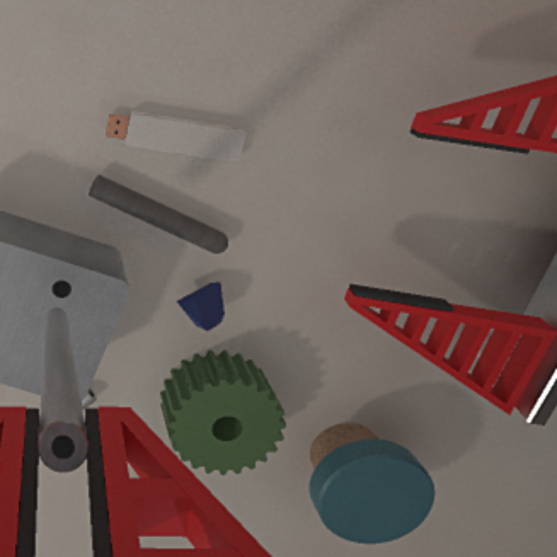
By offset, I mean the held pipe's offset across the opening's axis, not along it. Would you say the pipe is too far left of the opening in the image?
Yes
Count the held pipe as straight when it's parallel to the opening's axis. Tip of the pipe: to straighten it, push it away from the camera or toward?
Toward
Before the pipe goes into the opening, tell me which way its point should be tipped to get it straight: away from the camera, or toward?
Toward
